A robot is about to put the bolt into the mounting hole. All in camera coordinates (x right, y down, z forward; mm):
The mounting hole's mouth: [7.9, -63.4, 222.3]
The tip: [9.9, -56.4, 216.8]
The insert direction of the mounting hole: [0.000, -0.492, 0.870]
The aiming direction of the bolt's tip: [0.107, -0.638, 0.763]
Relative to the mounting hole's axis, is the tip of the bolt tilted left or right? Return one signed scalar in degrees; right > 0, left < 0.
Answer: 6
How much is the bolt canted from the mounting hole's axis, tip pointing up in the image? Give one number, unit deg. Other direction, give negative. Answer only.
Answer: 10
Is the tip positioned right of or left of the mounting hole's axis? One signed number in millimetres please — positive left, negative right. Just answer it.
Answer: -2
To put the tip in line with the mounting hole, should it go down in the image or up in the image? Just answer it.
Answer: up
